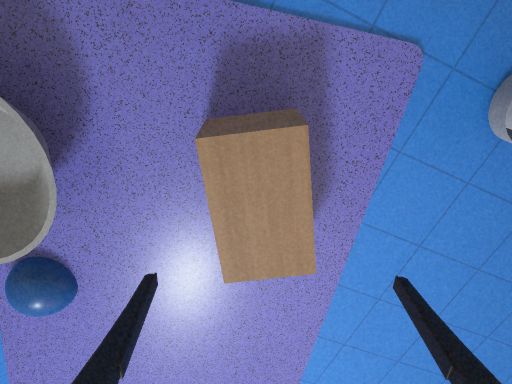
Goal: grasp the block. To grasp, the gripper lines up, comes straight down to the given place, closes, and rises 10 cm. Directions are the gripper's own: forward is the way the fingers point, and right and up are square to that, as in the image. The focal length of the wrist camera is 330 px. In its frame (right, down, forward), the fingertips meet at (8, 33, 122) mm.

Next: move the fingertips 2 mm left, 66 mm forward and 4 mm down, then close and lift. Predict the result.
It's held firmly, and lifts cleanly.

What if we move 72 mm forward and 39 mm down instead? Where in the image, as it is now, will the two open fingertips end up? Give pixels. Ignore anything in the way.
(193, 252) and (334, 254)

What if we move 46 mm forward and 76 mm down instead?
(189, 330) and (337, 331)

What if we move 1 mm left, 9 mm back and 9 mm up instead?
(145, 273) and (407, 277)
